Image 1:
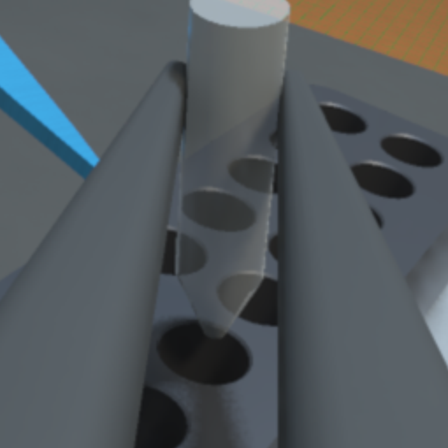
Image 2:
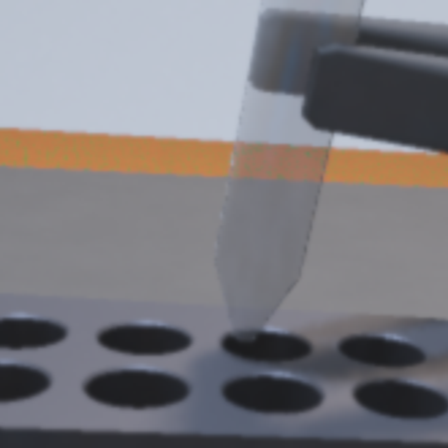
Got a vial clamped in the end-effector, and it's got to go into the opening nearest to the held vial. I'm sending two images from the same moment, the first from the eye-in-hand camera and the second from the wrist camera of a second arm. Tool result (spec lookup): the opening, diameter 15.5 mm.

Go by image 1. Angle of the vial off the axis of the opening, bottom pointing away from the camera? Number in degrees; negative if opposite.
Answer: +5

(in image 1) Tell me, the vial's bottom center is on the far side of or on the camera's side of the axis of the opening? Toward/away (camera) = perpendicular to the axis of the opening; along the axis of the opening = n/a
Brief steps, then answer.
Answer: Image 1: bottom at (214, 331), opening at (204, 351)
Image 2: bottom at (243, 336), opening at (266, 343)
Let g be the gap along the axis, d the offset away from image 1's camera, and s the offset to the right in image 1
s ≈ 0.8 mm
In image 1 it looks 3.6 mm out along the axis: 0.79 g + 0.61 d = 3.6
In image 2 it looks -4.0 mm across the axis (right is positive): -0.91 d - 0.42 s = -4.0
Solving: g = 1.4 mm, d = 4.0 mm
=> far side
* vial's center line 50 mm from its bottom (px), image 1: (234, 71)
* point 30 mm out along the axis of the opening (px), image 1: (243, 198)
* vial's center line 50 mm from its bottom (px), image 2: (306, 29)
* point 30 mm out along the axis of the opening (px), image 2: (277, 166)
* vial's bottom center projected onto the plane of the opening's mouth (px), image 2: (242, 344)
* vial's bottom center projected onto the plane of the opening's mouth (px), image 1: (213, 337)

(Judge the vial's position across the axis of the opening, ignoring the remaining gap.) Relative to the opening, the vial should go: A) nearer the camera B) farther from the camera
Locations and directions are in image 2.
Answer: B
